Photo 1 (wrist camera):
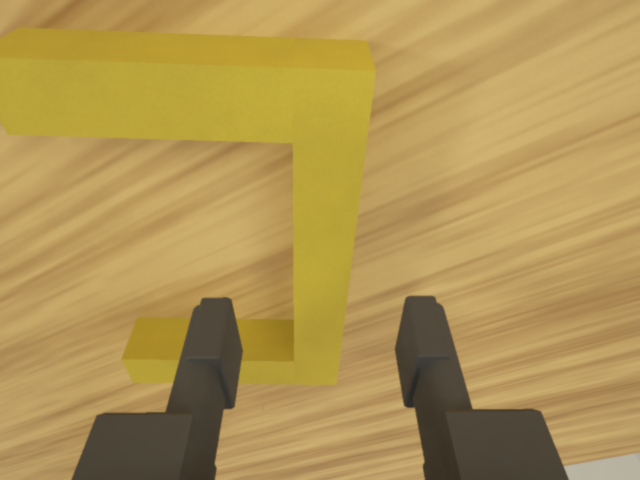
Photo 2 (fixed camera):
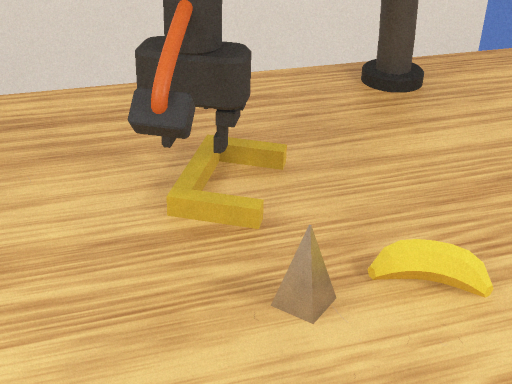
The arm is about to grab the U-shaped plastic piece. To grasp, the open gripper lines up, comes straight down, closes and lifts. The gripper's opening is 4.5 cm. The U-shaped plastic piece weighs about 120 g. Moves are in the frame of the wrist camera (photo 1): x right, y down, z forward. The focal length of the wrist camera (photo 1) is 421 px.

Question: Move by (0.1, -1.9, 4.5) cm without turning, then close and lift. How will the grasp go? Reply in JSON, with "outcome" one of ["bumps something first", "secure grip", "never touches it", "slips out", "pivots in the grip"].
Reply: {"outcome": "secure grip"}
